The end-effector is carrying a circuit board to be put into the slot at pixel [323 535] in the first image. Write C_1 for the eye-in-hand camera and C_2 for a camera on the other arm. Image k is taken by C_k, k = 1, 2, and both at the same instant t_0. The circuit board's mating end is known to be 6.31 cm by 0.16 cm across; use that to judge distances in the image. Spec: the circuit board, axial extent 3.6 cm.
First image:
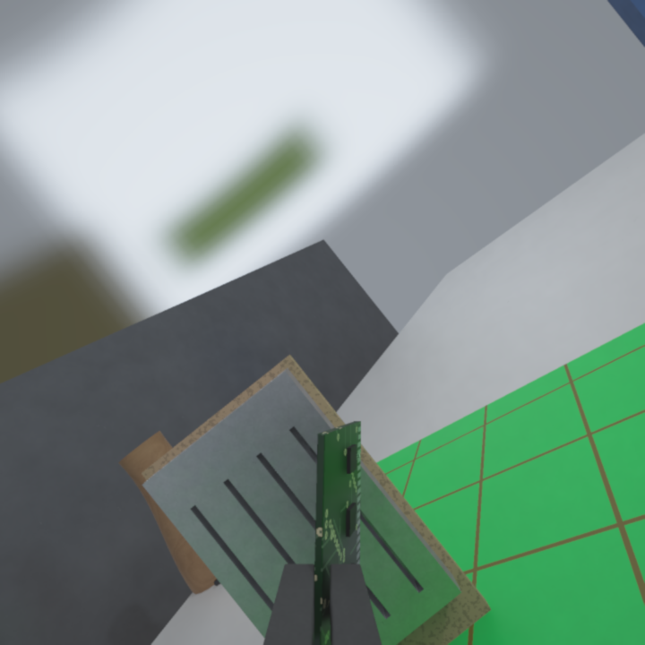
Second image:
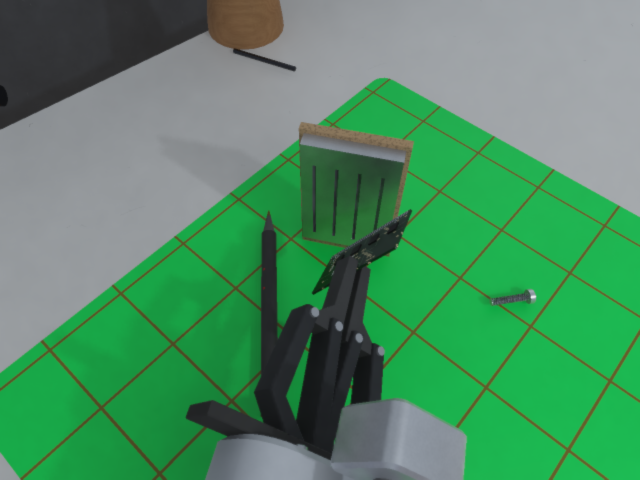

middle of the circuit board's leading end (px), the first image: (357, 541)
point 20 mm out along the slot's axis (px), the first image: (323, 575)
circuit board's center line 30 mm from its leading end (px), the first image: (325, 593)
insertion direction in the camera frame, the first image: [0.00, 0.00, 1.00]
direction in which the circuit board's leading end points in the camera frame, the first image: [0.29, 0.15, 0.95]
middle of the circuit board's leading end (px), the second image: (369, 234)
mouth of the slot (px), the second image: (356, 209)
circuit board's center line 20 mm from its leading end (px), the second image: (359, 255)
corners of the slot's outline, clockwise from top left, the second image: (358, 174), (361, 175), (354, 239), (351, 238)
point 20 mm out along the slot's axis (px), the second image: (349, 236)
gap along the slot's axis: 15.7 mm
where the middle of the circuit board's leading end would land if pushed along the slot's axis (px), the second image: (374, 213)
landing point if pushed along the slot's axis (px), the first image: (353, 514)
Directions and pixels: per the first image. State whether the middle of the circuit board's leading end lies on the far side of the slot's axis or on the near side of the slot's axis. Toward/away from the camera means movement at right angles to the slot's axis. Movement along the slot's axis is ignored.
near side
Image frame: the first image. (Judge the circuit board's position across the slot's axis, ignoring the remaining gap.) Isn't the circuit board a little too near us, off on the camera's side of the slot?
Yes
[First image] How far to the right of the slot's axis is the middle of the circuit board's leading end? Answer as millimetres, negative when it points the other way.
+9.4
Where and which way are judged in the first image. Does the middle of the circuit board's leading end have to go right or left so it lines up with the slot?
left
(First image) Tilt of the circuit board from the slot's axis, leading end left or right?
right
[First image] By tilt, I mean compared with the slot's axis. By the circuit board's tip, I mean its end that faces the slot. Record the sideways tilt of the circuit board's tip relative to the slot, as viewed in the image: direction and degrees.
Right, 16°
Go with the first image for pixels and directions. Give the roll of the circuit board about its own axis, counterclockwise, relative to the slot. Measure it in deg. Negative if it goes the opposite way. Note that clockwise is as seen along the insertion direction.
-39
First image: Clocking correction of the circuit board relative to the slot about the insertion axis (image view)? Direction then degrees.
CCW 39 deg
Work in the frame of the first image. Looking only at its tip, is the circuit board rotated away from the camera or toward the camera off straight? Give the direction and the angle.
Away from the camera, 10°
